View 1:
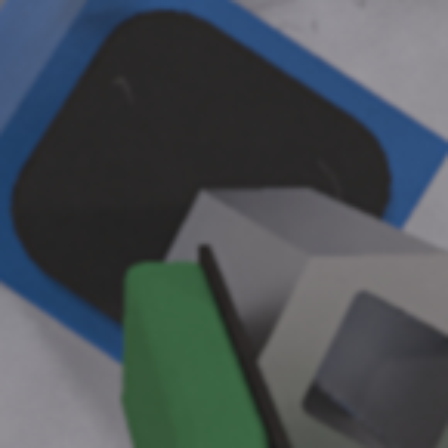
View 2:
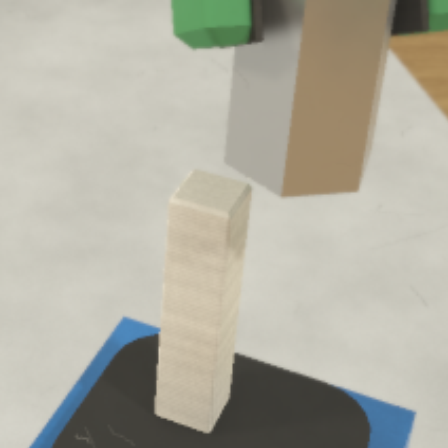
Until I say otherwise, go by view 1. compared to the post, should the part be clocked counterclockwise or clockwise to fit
clockwise
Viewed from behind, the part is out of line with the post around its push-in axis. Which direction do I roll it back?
Clockwise
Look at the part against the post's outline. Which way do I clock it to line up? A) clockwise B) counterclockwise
A
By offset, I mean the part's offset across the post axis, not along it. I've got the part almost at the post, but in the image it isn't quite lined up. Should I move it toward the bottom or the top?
bottom
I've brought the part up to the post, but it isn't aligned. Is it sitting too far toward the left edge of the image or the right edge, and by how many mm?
The left edge, 9.6 mm
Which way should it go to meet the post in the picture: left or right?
Right
